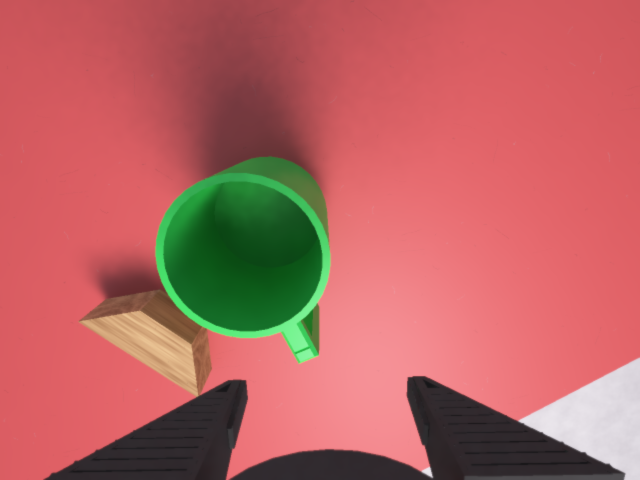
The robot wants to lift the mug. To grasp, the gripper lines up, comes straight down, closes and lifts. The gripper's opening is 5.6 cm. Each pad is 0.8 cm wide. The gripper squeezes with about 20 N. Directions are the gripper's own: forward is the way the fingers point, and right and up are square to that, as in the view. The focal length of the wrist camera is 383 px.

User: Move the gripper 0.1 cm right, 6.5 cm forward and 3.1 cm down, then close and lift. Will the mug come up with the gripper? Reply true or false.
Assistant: false

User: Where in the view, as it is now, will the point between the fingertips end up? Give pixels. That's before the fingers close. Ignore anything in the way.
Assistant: (327, 358)

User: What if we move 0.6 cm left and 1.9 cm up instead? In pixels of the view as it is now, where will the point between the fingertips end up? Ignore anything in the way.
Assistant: (307, 339)

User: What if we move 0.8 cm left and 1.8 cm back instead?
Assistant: (300, 426)

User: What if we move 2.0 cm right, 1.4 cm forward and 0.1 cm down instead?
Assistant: (377, 366)

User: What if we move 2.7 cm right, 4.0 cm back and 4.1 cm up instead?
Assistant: (450, 344)

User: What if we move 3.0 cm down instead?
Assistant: (328, 456)

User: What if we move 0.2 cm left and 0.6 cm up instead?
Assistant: (321, 372)

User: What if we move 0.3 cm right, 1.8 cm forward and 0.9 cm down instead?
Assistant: (334, 377)
